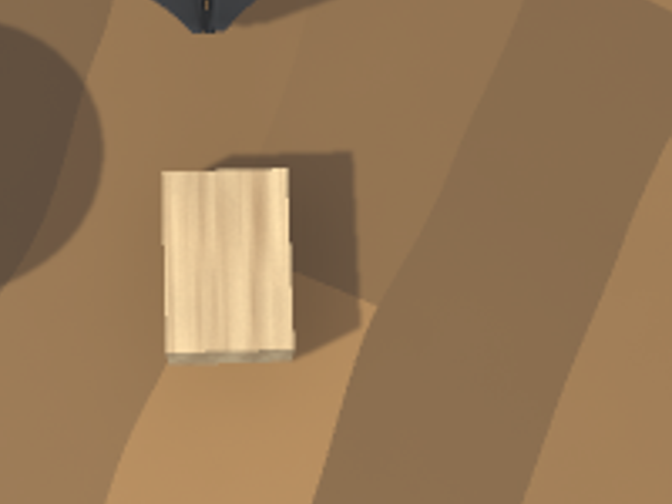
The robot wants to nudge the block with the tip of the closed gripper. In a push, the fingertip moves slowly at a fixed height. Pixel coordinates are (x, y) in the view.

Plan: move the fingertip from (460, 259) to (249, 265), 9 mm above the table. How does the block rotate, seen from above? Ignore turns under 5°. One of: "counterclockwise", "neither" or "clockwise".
neither
